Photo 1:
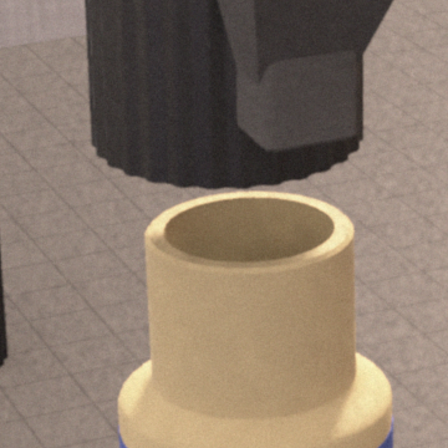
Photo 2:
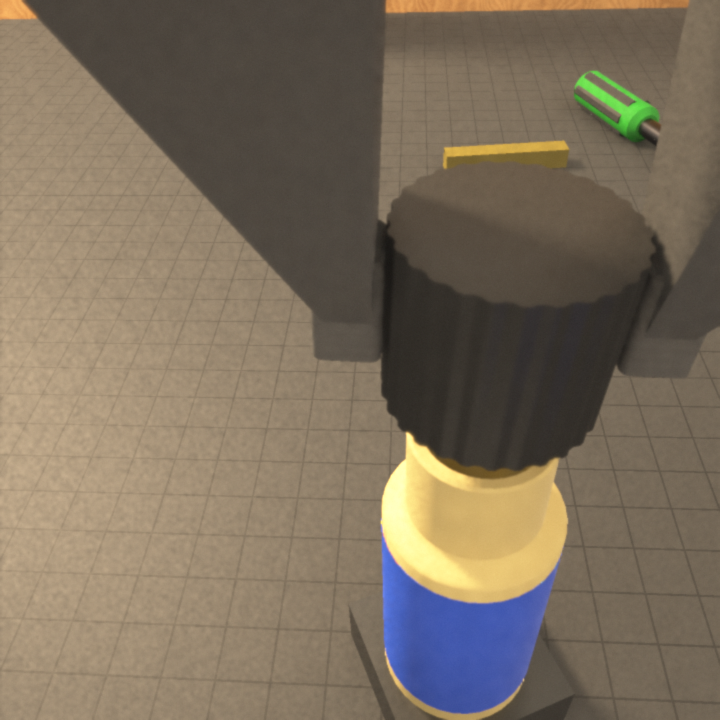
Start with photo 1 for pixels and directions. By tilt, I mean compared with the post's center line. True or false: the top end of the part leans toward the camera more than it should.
True

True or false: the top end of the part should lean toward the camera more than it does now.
False

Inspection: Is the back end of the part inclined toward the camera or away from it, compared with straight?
The back end is inclined 2° toward the camera.

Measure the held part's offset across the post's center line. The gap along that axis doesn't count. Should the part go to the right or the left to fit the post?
It should go to the right.
